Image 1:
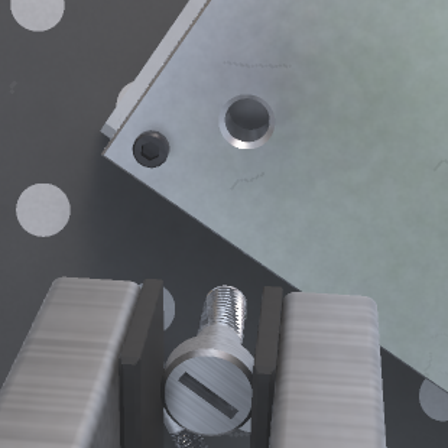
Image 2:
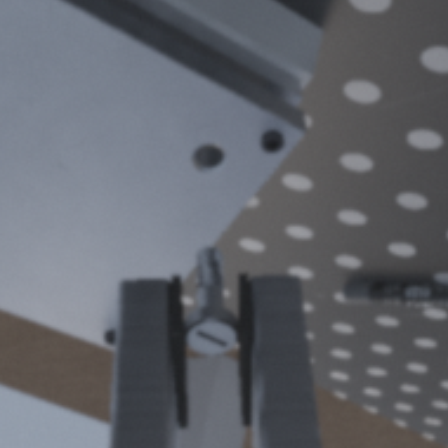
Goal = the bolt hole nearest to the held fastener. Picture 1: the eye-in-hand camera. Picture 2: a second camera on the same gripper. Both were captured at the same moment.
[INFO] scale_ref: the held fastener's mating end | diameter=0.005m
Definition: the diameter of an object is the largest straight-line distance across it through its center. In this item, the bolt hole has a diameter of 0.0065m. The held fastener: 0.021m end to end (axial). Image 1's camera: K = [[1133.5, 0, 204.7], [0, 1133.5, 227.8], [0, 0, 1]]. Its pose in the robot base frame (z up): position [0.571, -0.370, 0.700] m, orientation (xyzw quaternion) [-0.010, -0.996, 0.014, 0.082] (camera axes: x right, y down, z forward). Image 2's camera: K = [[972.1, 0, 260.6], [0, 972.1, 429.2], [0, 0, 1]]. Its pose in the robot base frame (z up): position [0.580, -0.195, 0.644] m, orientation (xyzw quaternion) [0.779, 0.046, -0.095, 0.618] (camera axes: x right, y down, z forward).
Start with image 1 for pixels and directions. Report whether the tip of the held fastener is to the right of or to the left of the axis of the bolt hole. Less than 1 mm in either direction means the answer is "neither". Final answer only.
Right

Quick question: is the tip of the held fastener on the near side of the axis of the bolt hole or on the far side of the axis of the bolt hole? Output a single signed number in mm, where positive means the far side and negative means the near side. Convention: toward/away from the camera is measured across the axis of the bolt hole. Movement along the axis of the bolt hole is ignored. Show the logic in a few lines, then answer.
Image 1: tip at [225, 304], bolt hole at [246, 122]
Image 2: tip at [209, 254], bolt hole at [209, 158]
Let g be the gap along the axis, d the offset away from image 1's camera, and s the offset to the right in image 1
s ≈ 2.9 mm
In image 1 it looks 20.4 mm out along the axis: 0.27 g + 0.96 d - 0.03 s = 20.4
In image 2 it looks 17.3 mm out along the axis: 0.62 g - 0.76 d - 0.16 s = 17.3
Solving: g = 40.8 mm, d = 9.9 mm
Answer: 9.9

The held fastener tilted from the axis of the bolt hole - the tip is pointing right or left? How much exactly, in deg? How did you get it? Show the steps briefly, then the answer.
Tip at [225, 304]
20 mm back along its center line: [209, 391]
If it were straight, that would be at [207, 390]
The difference has a component of 2.3 px right
At about 10.39 px/mm, that's 2.3 / 10.39 = 0.2 mm
Its tail end leans asin(0.2 / 20) = 1° that way, so its tip points left
Answer: Left, 1°
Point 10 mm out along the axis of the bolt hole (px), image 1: [241, 141]
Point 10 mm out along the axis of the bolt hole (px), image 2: [211, 189]
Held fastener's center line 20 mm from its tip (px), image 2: [211, 334]
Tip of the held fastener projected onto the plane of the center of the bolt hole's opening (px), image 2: [203, 120]
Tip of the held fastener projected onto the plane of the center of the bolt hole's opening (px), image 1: [251, 189]

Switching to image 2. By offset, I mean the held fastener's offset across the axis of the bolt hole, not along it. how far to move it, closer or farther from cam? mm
farther, 10.1 mm

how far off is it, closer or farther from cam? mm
closer, 10.1 mm
